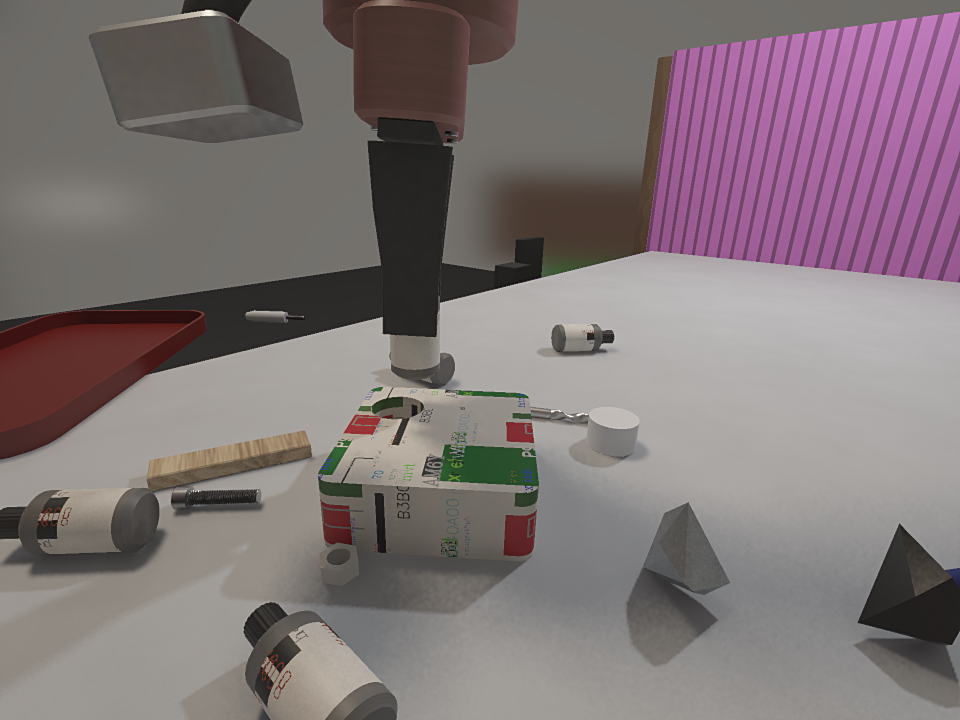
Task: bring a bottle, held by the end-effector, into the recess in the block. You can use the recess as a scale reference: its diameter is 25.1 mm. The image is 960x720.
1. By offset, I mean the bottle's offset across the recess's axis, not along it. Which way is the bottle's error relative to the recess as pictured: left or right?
Right
